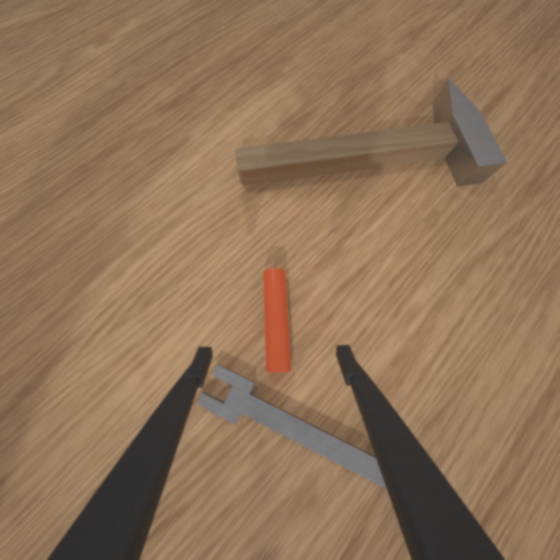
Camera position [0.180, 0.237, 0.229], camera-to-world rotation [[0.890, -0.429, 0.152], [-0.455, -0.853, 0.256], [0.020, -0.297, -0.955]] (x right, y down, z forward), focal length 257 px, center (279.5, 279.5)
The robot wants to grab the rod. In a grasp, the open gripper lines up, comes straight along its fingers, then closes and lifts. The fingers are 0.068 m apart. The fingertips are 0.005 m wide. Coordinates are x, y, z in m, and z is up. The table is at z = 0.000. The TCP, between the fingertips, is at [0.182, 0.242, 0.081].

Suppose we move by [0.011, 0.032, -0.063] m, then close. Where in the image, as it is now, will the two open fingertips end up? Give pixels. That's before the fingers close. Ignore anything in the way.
[227, 311] and [310, 310]

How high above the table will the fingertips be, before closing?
0.018 m

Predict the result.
It slips out of the fingers as they lift.
